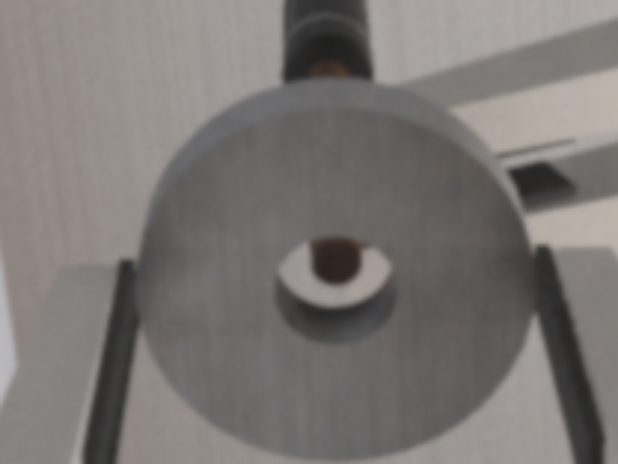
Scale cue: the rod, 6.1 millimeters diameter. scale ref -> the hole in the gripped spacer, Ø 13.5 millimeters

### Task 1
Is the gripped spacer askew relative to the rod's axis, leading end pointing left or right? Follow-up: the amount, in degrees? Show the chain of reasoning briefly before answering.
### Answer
Leading end at (334, 254)
10 mm back along its center line: (336, 302)
If it were straight, that would be at (336, 302)
The difference has a component of 0.0 px right
At about 9.29 px/mm, that's 0.0 / 9.29 = 0.0 mm
Its tail end leans asin(0.0 / 10) = 0° that way
Final answer: 0 degrees

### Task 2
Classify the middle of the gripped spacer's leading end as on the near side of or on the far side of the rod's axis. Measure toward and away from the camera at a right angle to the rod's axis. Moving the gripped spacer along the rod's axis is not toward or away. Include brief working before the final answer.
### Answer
Leading end at (334, 254), rod at (336, 266)
Gap along the axis ≈ 2.1 mm
Pushed straight on, it lands at (333, 244)
Its miss has a component of 22.2 px to the near side
Scale that way ≈ 7.74 px/mm
Offset = 22.2 / 7.74 = 2.9 mm
Final answer: near side
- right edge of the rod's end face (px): (356, 265)
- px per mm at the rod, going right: 8.7
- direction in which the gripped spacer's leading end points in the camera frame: [0.01, -0.28, 0.96]
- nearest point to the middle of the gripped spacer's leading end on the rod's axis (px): (336, 276)
